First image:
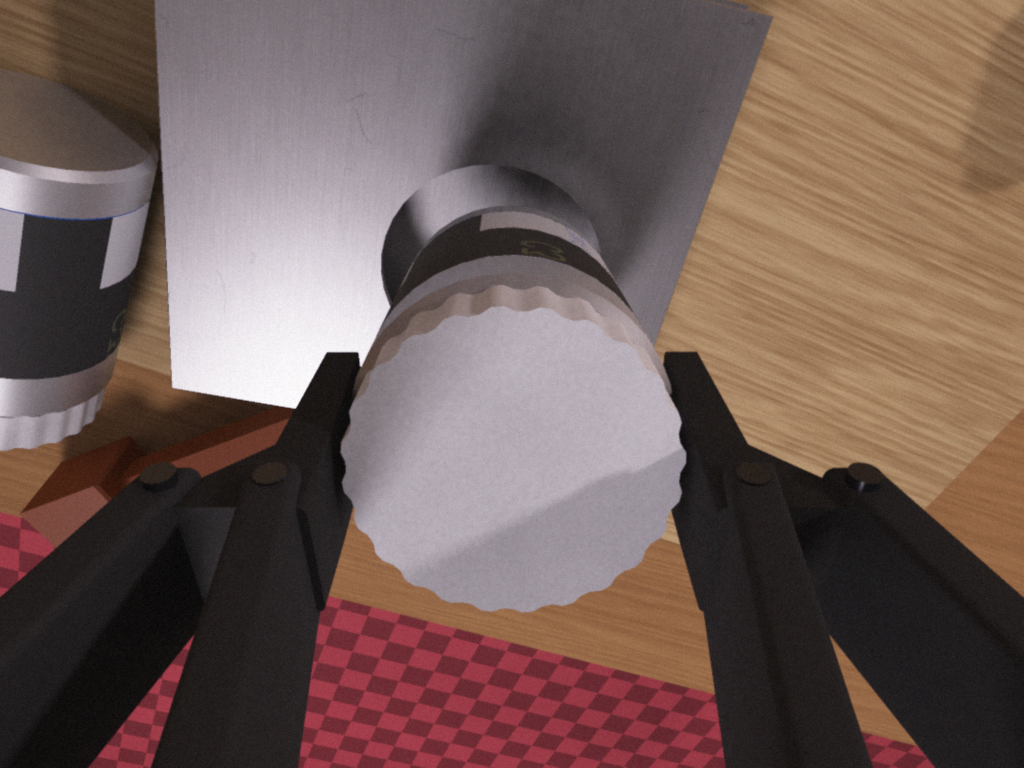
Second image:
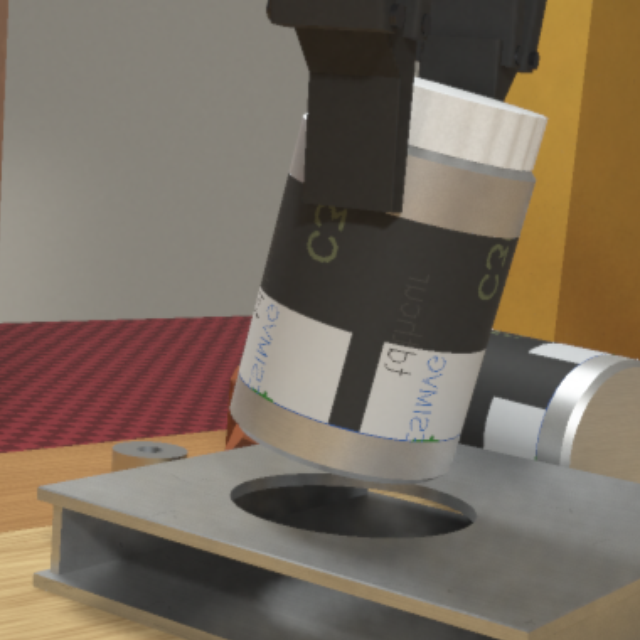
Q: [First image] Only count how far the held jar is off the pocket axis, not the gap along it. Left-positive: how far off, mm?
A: -4.8 mm
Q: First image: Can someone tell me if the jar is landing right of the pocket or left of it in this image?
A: It's landing right of it.
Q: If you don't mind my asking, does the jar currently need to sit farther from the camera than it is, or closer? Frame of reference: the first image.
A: closer
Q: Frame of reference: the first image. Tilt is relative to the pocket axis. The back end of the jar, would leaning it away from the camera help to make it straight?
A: Yes
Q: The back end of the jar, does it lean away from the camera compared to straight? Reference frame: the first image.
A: No
